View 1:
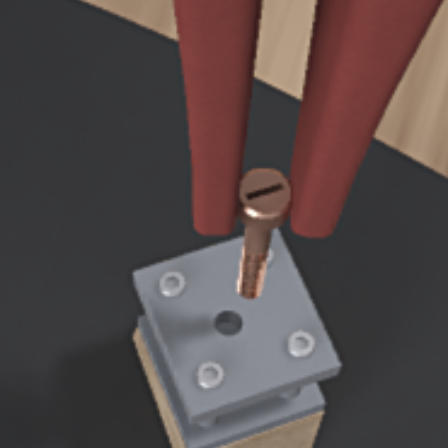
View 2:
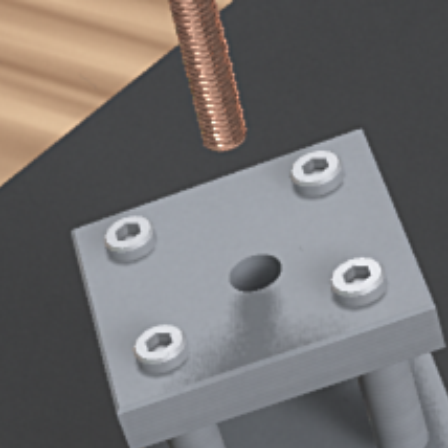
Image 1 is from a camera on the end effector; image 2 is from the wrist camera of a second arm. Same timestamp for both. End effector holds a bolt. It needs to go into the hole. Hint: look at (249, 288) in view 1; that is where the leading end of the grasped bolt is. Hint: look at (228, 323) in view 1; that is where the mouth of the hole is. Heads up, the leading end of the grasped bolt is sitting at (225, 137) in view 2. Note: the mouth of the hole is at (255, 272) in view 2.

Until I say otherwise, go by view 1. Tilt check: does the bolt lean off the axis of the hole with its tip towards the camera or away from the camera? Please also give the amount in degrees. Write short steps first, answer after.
If it were straight, the bolt would be seen about 27° from end-on
It's seen about 23° from end-on
Its rear end leans 27 - 23 = 4° towards the camera, so its tip points away from the camera
Answer: away, 4 degrees
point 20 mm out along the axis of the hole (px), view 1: (234, 270)
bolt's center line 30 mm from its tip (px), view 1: (263, 201)
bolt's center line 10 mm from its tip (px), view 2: (203, 48)
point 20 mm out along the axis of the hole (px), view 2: (202, 104)
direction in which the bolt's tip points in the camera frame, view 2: [0.29, 0.63, 0.72]
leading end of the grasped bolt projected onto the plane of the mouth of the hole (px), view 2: (260, 252)
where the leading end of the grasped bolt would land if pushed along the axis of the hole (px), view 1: (244, 323)
